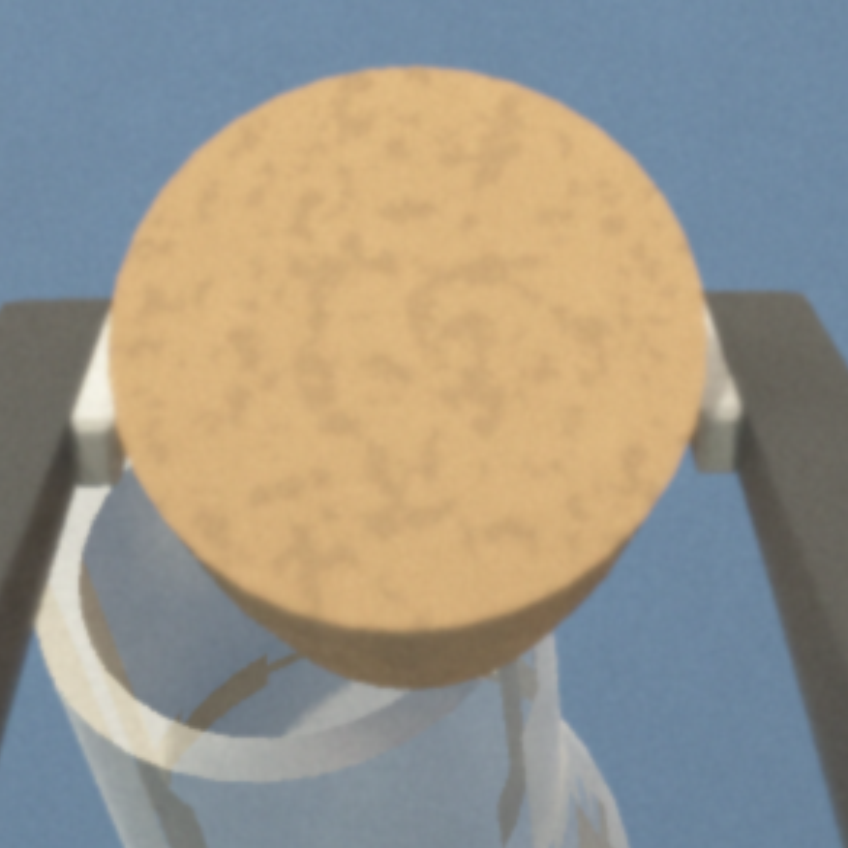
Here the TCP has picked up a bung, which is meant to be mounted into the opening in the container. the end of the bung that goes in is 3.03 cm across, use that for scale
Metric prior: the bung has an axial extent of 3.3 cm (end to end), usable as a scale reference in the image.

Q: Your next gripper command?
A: Swing the bung's rear end 21.7 degrees away from the viewer, pivoting on its leading end. Move the bung 9.3 mm to the left and 2.7 mm away from the viewer. Then guide it straight in.
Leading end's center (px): (418, 494)
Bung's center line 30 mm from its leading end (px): (412, 344)
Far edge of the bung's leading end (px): (381, 321)
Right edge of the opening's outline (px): (497, 495)
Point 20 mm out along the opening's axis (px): (249, 362)
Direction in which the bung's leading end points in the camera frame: [-0.08, 0.46, 0.88]
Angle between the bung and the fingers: 47.9 degrees
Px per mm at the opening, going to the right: 14.1
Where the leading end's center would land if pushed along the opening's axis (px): (425, 543)
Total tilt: 21.7 degrees
